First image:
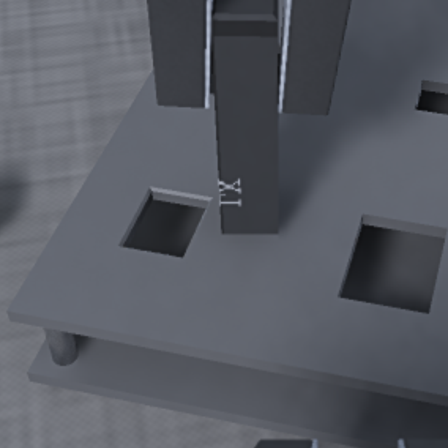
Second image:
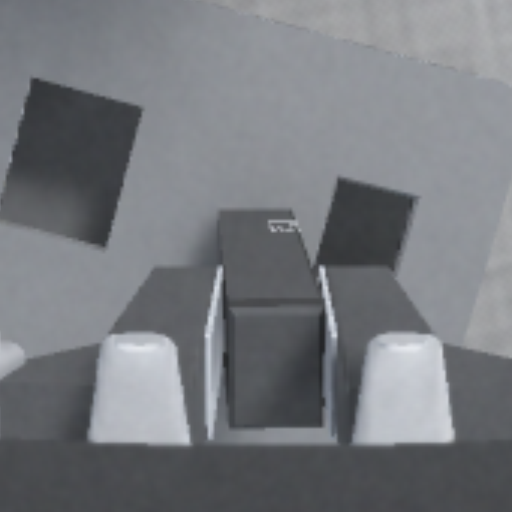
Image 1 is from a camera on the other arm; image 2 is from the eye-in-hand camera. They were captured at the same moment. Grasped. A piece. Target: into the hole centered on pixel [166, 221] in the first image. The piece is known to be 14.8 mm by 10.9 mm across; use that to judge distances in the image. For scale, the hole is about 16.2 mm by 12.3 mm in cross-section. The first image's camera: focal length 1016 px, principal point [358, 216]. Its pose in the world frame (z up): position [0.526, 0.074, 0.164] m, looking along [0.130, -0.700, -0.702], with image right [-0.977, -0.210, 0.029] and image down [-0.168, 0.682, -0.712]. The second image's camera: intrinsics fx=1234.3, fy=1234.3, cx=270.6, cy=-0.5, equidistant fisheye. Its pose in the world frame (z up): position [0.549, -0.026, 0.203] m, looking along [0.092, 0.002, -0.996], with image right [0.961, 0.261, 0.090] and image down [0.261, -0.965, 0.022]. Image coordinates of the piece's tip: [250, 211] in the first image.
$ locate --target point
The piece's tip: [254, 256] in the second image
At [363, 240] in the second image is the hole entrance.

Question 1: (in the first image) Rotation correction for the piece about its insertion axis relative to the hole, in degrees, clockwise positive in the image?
+15

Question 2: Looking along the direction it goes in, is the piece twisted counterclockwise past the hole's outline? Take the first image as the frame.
Yes.

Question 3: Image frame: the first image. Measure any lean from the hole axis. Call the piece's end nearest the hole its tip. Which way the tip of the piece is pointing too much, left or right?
It points too much to the left.

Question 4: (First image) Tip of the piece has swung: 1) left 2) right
1

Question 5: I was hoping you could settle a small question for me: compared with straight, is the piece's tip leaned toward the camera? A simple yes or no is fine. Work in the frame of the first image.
Yes

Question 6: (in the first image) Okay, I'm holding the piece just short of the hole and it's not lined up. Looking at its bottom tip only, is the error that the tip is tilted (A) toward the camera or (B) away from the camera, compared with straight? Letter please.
A
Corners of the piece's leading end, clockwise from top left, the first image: [228, 189], [274, 189], [274, 234], [225, 234]
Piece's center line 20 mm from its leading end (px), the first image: [248, 131]
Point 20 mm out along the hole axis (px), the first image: [155, 144]
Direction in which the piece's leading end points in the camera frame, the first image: [-0.05, 0.74, 0.67]
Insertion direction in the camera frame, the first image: [-0.03, 0.71, 0.70]
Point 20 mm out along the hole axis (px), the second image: [386, 271]
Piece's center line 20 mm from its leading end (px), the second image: [262, 295]
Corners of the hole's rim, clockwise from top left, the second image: [338, 180], [415, 199], [386, 299], [310, 281]
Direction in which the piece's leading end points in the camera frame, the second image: [-0.06, -0.06, 1.00]
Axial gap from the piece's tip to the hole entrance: 0.5 mm
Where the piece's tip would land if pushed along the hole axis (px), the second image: [254, 255]
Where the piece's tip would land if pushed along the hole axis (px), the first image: [250, 213]

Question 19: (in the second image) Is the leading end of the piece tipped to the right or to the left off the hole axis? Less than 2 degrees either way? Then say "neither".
neither

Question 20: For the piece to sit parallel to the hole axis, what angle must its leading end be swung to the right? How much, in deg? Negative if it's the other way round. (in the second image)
-1

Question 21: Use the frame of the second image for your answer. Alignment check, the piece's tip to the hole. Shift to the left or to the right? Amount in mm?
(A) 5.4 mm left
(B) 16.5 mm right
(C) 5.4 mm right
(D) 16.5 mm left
B

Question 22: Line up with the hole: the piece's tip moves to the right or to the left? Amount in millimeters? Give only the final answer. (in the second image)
16.5 mm right
